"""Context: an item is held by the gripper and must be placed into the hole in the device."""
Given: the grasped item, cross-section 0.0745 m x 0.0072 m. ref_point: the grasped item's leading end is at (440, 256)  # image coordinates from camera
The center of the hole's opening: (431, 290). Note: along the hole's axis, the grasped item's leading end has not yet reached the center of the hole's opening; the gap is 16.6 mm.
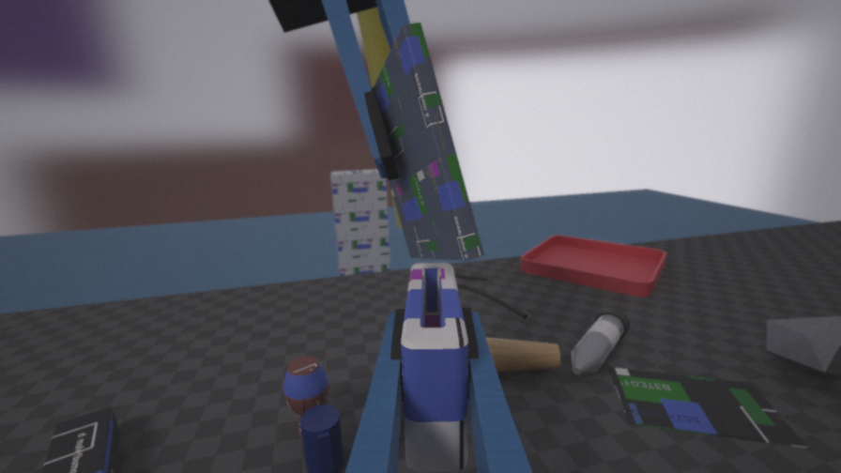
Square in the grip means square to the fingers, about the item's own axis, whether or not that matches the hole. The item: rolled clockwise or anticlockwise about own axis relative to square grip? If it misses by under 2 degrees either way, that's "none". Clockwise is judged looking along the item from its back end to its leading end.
anticlockwise
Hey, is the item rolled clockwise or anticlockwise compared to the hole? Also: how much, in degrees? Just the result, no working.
anticlockwise, 21 degrees
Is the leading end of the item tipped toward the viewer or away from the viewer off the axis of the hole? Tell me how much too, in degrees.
toward, 9 degrees
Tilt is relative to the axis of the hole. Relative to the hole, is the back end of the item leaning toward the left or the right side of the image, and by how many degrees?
Toward the left side, 15 degrees
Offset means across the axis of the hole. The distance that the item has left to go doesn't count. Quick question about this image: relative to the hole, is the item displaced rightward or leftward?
It's displaced rightward.
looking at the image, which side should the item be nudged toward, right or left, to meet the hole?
left
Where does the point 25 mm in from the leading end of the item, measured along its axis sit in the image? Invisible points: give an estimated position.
(425, 202)
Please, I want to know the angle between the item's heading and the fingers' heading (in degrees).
24 degrees
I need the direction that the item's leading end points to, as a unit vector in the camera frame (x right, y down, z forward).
[0.27, 0.96, 0.07]
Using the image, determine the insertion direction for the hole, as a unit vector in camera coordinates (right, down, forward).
[0.02, 0.97, 0.25]
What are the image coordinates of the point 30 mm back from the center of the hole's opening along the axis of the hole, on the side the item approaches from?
(430, 226)
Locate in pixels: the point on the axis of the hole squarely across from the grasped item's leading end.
(431, 256)
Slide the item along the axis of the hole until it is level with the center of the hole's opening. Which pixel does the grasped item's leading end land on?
(440, 291)
